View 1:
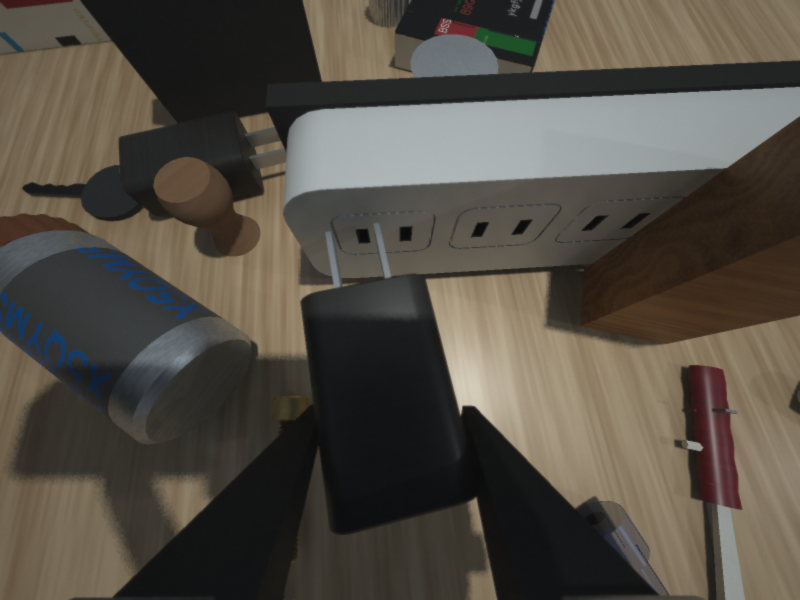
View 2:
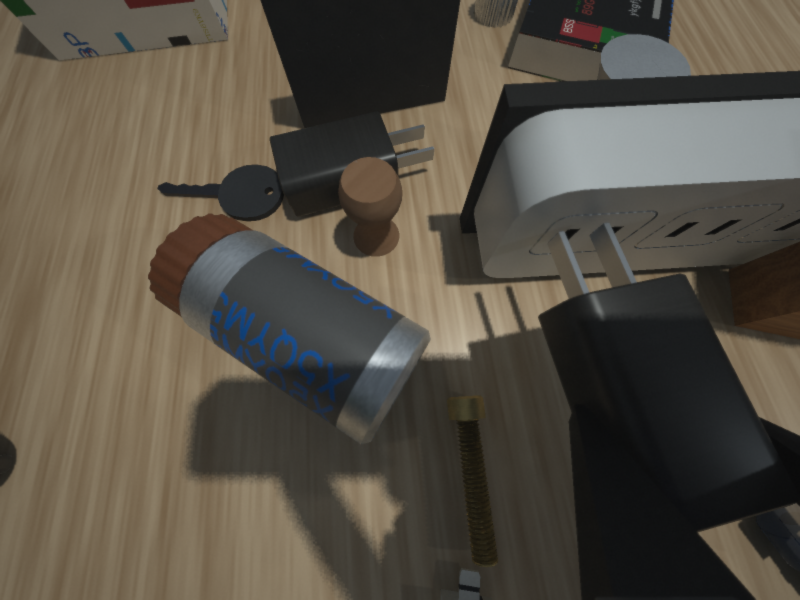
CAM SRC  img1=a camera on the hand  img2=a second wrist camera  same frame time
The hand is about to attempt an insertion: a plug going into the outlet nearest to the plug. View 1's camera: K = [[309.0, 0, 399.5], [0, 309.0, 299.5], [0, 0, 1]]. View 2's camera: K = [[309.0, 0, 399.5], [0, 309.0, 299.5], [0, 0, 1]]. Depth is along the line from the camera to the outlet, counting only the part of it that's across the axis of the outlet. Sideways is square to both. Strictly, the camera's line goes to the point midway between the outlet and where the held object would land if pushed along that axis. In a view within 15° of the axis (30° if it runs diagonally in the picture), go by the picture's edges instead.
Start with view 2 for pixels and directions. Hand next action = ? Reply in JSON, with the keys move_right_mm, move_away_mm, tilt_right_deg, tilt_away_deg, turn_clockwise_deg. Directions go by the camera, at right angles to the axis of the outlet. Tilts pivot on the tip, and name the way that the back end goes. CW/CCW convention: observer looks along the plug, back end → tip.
{"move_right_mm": 2.3, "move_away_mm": 11.0, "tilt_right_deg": -6, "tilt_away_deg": -6, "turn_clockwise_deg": -1}
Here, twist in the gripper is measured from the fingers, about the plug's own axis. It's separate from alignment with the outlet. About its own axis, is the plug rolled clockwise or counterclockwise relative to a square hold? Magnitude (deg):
0°
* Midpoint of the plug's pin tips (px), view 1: x=353, y=232
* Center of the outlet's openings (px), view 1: x=384, y=235
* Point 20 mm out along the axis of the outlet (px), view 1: x=388, y=298
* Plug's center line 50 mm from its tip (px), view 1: x=391, y=426
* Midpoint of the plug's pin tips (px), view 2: x=576, y=232
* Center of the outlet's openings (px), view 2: x=587, y=235
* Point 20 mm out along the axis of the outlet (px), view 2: x=605, y=298
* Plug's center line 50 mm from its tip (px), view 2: x=659, y=426
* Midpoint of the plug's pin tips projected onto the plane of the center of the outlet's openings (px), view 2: x=574, y=222
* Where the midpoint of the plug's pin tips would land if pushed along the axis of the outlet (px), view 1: x=353, y=222
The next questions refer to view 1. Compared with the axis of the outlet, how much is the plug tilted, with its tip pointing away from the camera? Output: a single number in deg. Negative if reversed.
-1
